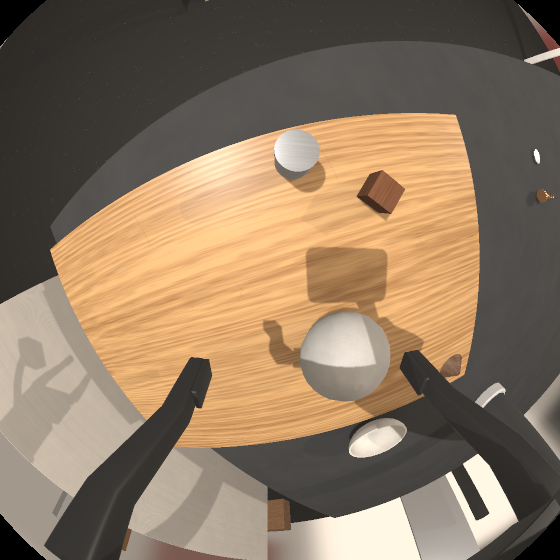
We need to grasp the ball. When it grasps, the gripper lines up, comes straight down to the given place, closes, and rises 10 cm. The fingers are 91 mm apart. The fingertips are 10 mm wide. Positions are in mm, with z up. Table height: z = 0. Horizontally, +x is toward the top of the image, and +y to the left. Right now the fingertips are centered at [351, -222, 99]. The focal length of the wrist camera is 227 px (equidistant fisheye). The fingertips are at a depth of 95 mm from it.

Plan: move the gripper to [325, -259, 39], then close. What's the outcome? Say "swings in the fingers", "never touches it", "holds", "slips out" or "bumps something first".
holds

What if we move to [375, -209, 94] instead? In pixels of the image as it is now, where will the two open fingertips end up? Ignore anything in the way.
[176, 314] and [384, 314]

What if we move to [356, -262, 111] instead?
[304, 379] and [472, 353]
